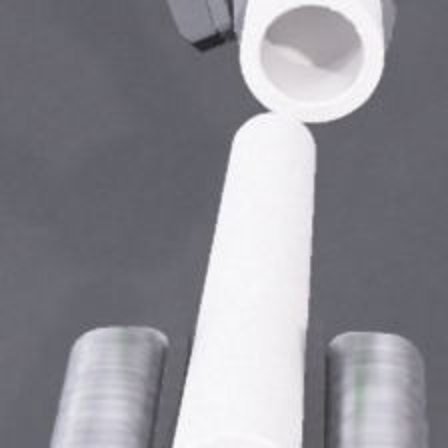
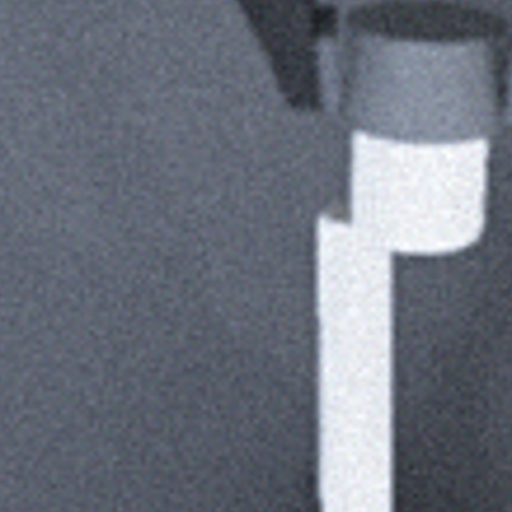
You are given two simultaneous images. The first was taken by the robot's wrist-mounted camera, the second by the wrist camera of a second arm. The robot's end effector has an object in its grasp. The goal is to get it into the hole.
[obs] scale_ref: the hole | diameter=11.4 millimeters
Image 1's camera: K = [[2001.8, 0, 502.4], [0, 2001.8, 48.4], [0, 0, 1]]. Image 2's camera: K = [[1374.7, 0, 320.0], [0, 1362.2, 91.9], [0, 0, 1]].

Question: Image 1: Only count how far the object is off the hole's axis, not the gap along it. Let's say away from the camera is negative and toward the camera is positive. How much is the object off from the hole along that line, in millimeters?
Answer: -11 mm

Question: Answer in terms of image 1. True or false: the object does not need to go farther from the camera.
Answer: True

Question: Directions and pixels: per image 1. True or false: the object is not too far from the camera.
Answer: False

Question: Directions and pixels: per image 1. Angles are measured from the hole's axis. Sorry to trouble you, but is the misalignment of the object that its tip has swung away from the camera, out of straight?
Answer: Yes

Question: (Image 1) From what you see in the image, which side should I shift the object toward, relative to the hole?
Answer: The right

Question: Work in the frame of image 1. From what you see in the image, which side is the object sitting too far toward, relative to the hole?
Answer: The left

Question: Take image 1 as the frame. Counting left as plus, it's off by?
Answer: 3 mm
